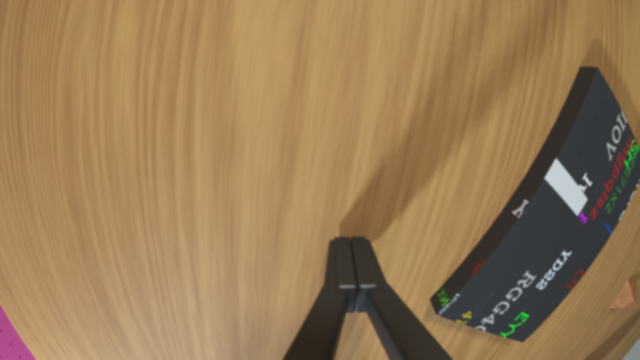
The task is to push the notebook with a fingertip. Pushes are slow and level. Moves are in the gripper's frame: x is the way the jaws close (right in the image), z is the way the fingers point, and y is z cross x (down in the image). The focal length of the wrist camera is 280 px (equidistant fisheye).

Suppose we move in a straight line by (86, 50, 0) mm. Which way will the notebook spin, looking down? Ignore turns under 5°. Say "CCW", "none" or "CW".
CCW

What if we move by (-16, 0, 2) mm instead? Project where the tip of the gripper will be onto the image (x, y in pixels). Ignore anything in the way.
(309, 246)

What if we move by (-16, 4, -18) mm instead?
(309, 285)

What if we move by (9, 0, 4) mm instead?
(369, 244)

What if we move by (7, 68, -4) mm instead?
(355, 354)
